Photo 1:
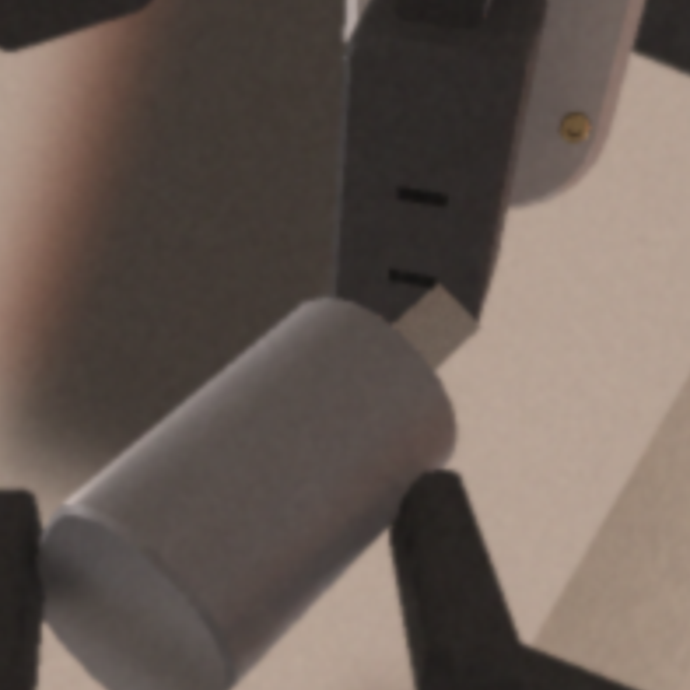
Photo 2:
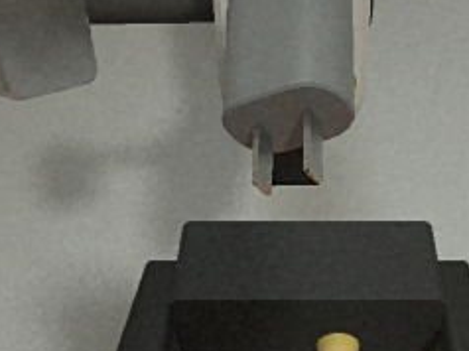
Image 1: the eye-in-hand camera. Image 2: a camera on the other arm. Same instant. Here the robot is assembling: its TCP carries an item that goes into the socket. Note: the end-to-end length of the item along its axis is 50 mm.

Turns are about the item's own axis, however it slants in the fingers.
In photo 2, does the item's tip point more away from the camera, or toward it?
Toward

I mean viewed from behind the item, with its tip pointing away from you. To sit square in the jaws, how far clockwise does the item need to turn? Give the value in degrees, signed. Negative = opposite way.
-26

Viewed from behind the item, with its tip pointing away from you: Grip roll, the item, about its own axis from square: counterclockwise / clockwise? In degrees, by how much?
26 deg clockwise
